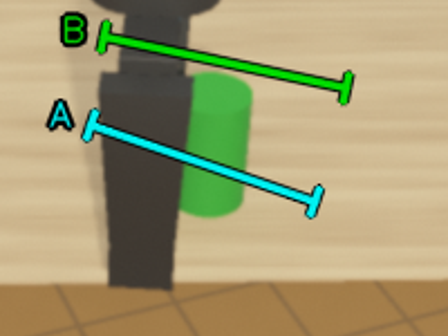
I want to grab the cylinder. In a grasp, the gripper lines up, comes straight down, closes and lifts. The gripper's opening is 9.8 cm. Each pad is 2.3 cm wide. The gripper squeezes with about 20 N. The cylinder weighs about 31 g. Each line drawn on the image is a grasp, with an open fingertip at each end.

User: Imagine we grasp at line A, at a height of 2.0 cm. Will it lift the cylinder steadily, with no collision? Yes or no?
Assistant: Yes
